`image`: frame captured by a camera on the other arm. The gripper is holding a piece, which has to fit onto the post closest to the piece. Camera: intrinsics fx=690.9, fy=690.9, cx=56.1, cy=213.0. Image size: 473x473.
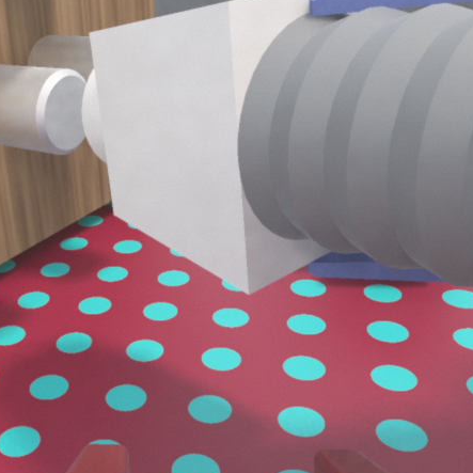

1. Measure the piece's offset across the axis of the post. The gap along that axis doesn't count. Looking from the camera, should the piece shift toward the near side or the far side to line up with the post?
Far side
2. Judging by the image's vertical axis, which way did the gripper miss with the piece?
Up
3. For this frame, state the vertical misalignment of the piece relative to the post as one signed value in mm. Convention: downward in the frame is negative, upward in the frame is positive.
+3.3 mm
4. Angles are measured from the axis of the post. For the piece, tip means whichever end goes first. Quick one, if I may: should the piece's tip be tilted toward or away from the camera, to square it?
Toward
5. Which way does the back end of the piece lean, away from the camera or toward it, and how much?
Toward the camera, 15 degrees.
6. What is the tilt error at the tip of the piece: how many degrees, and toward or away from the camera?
15° away from the camera
